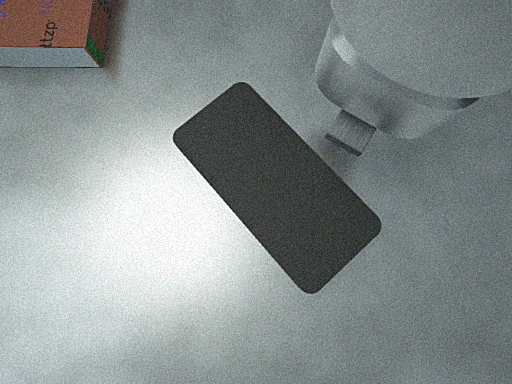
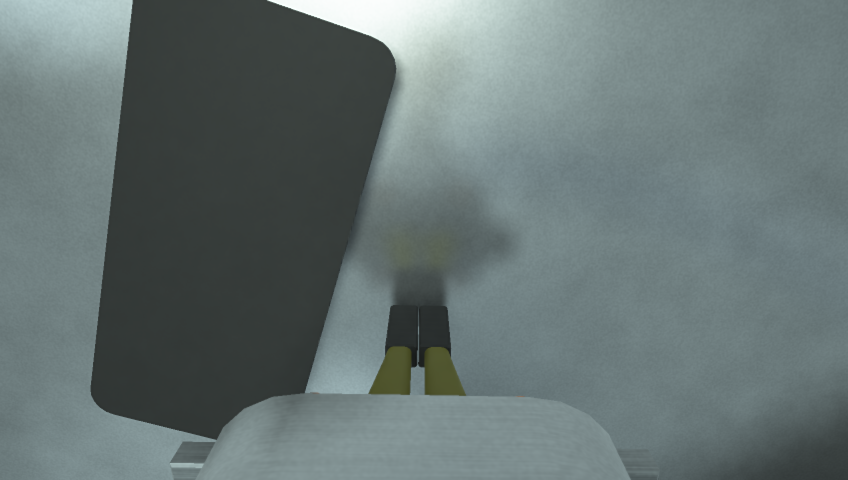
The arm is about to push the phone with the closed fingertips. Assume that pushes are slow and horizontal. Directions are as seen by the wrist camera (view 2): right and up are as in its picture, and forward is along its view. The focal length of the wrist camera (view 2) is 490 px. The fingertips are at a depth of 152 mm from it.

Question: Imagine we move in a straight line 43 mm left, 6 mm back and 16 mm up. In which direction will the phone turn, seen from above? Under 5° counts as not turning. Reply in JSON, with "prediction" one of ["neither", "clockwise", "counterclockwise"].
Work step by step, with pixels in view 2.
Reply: The push goes from (418, 315) to (275, 263).
In view 2, it goes mostly left.
The center of mass is at (230, 246).
The push's line passes through the center of mass.
Pushing left, through the center of mass, slides it with almost no turn.
Answer: {"prediction": "neither"}

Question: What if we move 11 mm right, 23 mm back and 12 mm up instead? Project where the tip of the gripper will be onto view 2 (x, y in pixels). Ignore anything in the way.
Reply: (459, 284)

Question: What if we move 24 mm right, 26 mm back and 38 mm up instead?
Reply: (510, 182)

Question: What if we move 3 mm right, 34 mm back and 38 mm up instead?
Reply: (430, 180)
